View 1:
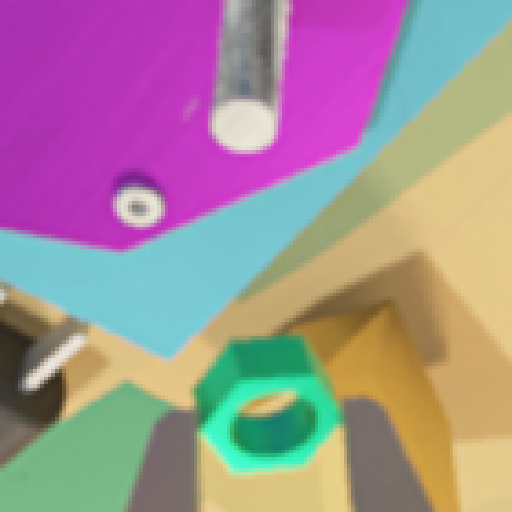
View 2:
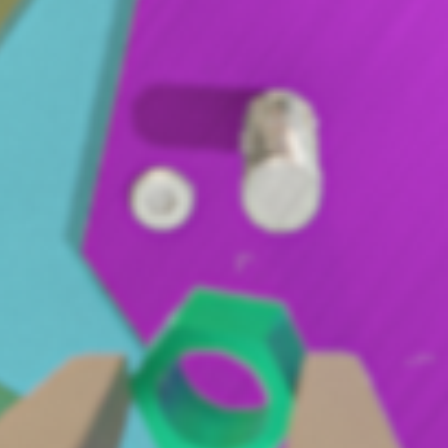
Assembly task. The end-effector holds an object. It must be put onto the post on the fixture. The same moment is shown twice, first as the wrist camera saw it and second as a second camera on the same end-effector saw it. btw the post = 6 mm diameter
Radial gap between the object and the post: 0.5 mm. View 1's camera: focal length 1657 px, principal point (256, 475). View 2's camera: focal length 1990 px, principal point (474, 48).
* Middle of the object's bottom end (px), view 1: (260, 380)
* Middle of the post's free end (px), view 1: (244, 126)
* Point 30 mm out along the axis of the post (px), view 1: (219, 380)
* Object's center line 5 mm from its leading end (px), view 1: (273, 425)
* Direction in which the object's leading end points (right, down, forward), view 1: [-0.19, -0.71, 0.68]
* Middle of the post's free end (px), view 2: (281, 196)
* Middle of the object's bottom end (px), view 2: (235, 360)
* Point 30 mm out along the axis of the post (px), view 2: (285, 357)
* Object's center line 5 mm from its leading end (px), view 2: (213, 401)
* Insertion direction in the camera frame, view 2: [-0.10, -0.27, 0.96]
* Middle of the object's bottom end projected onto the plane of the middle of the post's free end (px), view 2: (240, 198)
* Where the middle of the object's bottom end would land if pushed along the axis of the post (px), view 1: (279, 126)

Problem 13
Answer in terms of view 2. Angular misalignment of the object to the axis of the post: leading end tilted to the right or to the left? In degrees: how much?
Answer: 14.4 degrees right

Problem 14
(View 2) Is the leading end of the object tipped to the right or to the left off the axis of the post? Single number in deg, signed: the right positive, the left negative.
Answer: 14.4

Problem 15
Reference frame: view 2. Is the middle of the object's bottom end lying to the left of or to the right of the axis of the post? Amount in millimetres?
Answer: 3.2 mm left

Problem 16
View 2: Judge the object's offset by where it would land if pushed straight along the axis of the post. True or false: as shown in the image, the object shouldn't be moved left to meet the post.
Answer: True

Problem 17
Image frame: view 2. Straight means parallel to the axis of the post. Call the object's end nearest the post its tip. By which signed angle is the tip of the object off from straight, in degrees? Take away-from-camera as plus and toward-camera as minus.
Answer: -5.3°

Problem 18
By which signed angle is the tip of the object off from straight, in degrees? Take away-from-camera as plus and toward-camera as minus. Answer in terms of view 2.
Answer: -5.3°
